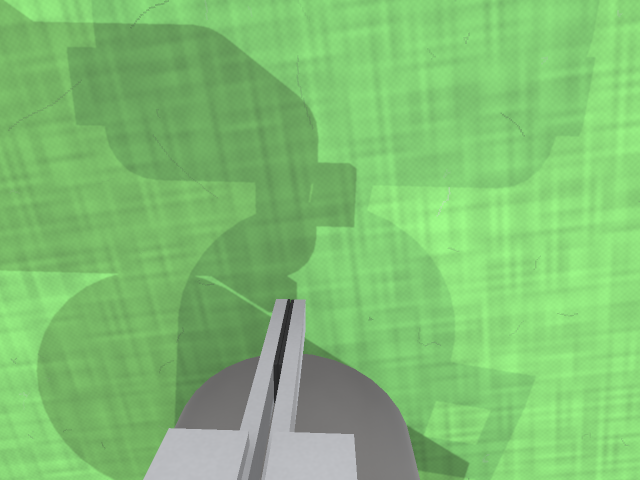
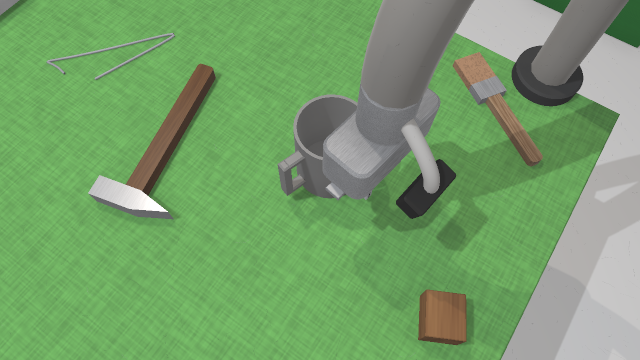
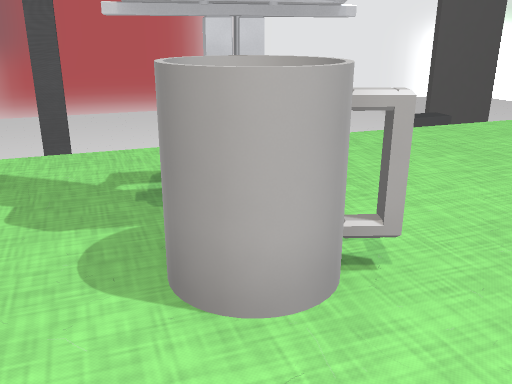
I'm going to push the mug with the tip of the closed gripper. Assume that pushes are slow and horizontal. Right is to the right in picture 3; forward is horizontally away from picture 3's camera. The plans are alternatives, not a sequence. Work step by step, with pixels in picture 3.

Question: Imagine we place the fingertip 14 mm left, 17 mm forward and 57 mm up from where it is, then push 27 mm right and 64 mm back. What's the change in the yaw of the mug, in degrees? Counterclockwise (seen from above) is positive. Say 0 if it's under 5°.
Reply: Center of mass: [267, 187]
Path: [211, 112] to [256, 135]
Looking along the push, its line passes 1 mm right of the center of mass.
That leaves almost no lever to turn it.
Answer: 0

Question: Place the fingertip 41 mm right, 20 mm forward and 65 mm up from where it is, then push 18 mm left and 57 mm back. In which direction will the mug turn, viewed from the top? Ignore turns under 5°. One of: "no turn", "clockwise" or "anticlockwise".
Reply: Center of mass: [267, 187]
Path: [304, 99] to [278, 115]
Looking along the push, its line passes 1 mm right of the center of mass.
That leaves almost no lever to turn it.
Answer: no turn
